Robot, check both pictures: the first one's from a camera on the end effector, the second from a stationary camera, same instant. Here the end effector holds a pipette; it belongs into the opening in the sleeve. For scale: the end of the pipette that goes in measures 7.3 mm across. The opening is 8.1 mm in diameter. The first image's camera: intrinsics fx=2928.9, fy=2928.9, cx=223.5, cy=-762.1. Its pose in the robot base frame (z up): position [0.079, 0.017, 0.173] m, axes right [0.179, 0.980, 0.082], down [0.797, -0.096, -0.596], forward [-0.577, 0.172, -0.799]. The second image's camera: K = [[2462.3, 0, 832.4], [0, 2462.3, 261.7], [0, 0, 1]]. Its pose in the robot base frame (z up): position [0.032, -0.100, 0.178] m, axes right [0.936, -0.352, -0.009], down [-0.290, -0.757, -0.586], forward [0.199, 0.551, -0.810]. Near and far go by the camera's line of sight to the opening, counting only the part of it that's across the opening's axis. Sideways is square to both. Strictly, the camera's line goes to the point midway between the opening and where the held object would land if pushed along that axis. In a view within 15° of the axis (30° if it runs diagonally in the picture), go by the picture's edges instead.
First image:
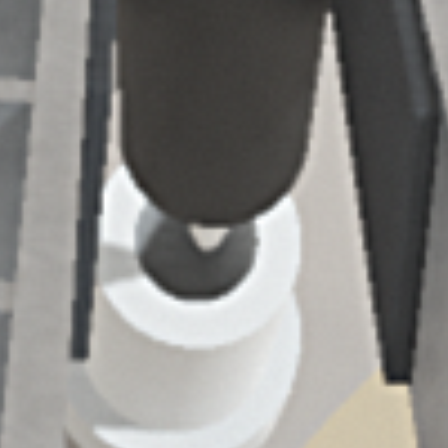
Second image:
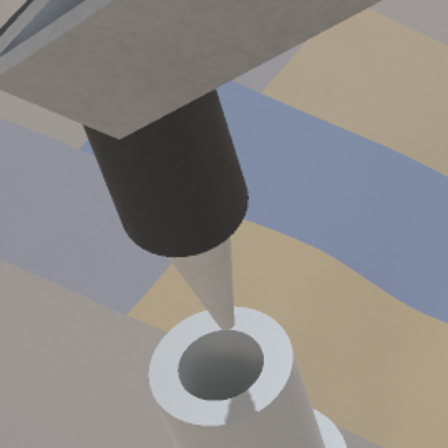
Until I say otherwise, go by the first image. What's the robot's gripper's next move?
Swing the pipette's upper end 3° to the right, pivoting on its lower end. Shift the pipette 0.7 mm to the left and 1.7 mm away from the viewer. Then guide it straight in.
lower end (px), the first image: (207, 237)
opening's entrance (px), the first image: (196, 239)
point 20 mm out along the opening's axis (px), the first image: (221, 130)
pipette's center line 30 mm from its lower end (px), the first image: (217, 69)
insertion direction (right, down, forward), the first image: [-0.08, 0.60, 0.80]
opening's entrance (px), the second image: (221, 365)
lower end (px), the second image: (226, 323)
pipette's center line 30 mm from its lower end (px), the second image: (160, 135)
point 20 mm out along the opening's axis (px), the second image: (173, 240)
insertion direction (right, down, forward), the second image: [0.01, 0.59, 0.81]
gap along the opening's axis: 6.0 mm
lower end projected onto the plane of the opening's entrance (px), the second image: (240, 359)
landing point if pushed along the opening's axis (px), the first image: (200, 267)

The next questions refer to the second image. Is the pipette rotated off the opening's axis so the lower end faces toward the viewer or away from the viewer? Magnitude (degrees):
away, 4°

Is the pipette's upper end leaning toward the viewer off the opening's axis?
yes

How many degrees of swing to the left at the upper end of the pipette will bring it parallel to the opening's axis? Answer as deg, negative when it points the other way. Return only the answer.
0
